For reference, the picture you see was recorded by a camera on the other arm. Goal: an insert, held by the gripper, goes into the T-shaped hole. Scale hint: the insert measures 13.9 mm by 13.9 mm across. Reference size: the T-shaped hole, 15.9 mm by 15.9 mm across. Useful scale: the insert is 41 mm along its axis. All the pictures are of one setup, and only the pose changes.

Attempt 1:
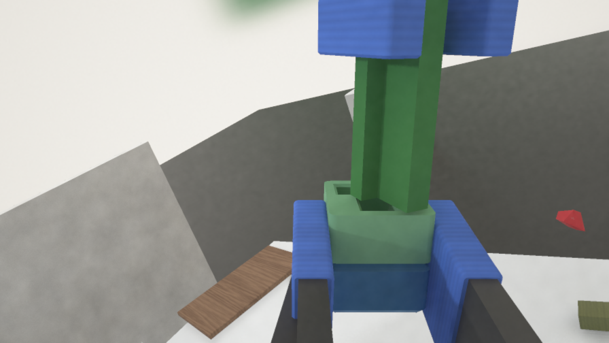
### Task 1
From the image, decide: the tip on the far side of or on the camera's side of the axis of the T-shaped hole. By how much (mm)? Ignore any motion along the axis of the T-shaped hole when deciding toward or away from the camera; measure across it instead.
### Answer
camera's side, 2 mm
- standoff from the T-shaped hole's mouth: 0 mm

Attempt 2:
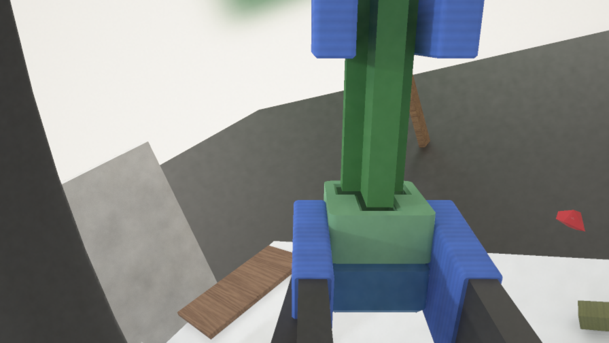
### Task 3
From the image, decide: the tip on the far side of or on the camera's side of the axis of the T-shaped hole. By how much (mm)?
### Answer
0 mm
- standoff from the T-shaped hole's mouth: 0 mm

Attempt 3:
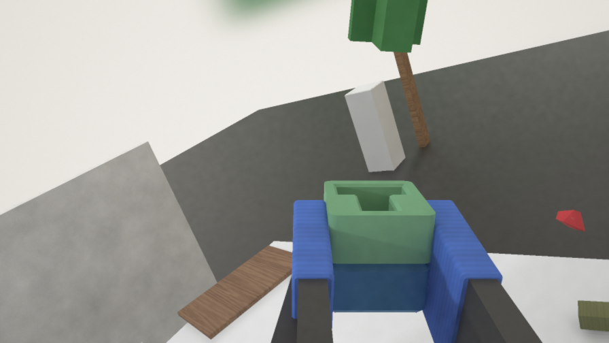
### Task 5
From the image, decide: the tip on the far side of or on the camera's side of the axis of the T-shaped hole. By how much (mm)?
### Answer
camera's side, 4 mm
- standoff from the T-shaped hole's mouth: 32 mm
